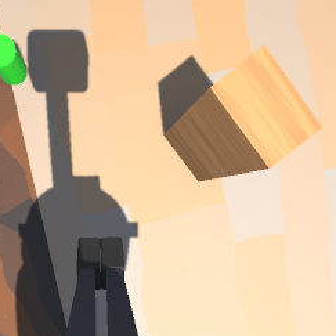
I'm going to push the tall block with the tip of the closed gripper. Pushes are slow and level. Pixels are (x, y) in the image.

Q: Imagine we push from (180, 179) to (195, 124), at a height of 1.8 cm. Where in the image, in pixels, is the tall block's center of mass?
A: (222, 132)

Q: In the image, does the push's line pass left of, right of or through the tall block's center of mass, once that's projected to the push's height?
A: Left of it

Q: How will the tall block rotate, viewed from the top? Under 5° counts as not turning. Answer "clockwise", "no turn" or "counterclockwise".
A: clockwise
